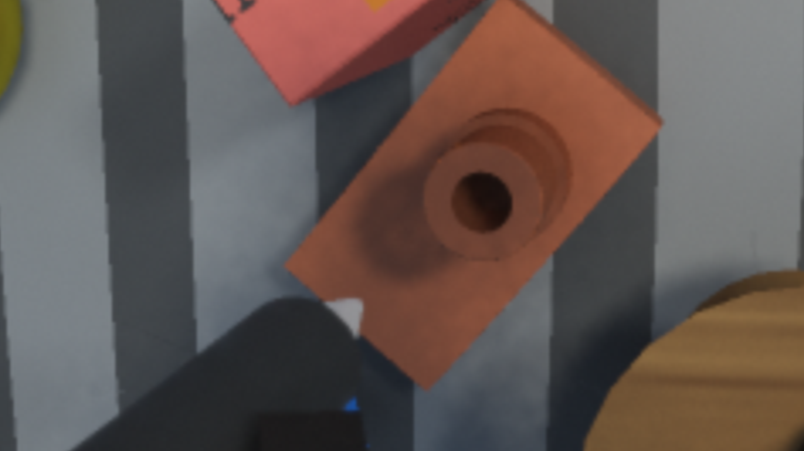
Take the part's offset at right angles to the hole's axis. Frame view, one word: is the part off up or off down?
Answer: up
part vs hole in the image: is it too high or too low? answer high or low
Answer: high
